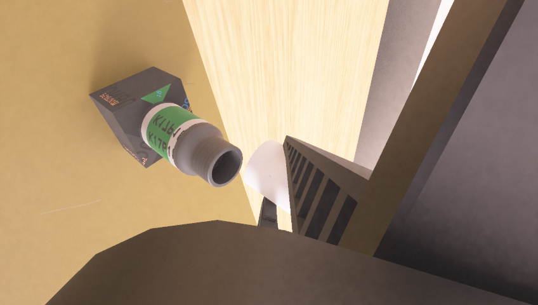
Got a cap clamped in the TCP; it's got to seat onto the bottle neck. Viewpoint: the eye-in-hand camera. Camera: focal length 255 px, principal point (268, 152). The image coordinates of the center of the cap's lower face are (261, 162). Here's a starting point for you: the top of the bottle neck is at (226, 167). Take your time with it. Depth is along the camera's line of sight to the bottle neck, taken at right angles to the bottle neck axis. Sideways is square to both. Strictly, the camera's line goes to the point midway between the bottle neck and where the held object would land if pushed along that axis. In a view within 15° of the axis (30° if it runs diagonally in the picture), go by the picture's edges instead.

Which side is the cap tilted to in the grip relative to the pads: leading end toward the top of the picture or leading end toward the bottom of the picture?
Up
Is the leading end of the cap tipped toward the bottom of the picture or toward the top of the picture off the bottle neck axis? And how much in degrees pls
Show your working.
Leading end at (261, 162)
10 mm back along its center line: (275, 171)
If it were straight, that would be at (274, 170)
The difference has a component of 0.3 px toward the bottom of the picture
At about 1.8 px/mm, that's 0.3 / 1.8 = 0.2 mm
Its back end leans asin(0.2 / 10) = 1° that way, so its leading end points toward the top of the picture
So: Up, 1 degree
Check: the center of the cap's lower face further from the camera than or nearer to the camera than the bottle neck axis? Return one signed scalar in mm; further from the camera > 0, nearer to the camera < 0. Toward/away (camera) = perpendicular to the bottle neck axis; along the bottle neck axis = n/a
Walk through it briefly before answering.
Leading end at (261, 162), bottle neck at (226, 167)
Gap along the axis ≈ 9.8 mm
Pushed straight on, it lands at (249, 155)
Its miss has a component of 12.6 px further from the camera
Scale that way ≈ 1.04 px/mm
Offset = 12.6 / 1.04 = 12.1 mm
So: +12.1
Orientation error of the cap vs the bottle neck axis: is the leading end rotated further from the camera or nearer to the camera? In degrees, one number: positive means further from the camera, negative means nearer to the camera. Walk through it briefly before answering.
If it were straight, the cap would be seen about 58° from end-on
It's seen about 65° from end-on
Its back end leans 65 - 58 = 7° further from the camera, so its leading end points nearer to the camera
So: -7
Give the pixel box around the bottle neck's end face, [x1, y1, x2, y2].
[209, 147, 242, 186]
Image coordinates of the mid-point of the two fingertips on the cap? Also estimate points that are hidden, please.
(279, 171)
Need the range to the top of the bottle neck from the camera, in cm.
14.3 cm
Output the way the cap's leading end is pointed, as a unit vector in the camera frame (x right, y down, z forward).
[-0.78, -0.46, 0.43]
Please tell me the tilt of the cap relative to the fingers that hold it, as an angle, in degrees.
58 degrees
